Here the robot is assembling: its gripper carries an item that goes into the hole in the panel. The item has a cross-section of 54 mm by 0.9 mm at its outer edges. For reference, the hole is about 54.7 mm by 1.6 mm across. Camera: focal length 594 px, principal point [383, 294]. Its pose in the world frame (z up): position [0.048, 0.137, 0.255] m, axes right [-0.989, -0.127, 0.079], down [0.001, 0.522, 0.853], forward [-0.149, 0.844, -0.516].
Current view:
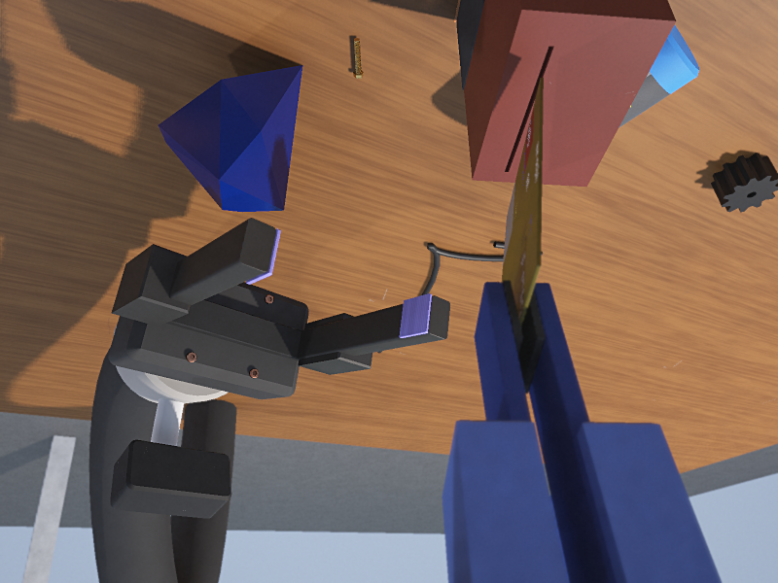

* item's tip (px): [523, 153]
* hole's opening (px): [526, 116]
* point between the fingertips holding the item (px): [509, 308]
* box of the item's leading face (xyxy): [507, 81, 542, 213]
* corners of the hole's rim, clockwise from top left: [548, 48], [553, 48], [509, 170], [504, 170]
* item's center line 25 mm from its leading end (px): [520, 197]
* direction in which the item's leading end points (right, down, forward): [0.19, -0.70, 0.68]
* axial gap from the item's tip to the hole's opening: 12.2 mm
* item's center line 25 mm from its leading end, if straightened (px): [532, 211]
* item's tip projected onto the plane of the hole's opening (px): [519, 128]

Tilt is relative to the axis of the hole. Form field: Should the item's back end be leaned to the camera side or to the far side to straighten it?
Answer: The back end should be leaned 15° to the far side.

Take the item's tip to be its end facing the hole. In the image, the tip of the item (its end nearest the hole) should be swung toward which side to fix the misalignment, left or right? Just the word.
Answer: left

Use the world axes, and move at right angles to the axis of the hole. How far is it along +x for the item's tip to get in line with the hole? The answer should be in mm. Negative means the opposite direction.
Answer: -0.7

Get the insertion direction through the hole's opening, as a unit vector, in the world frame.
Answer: [-0.09, 0.00, -1.00]

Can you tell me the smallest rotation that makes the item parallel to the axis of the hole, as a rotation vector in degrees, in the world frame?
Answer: [-11, -12, 1]

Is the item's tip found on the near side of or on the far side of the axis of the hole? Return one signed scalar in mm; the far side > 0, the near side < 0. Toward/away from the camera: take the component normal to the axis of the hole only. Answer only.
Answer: +4.6

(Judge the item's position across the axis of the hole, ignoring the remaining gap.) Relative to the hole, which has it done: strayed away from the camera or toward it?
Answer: away

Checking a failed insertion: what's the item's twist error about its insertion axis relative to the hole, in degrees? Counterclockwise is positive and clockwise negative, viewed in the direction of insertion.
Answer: 3°

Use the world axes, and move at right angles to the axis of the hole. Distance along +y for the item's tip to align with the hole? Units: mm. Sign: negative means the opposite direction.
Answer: -5.4
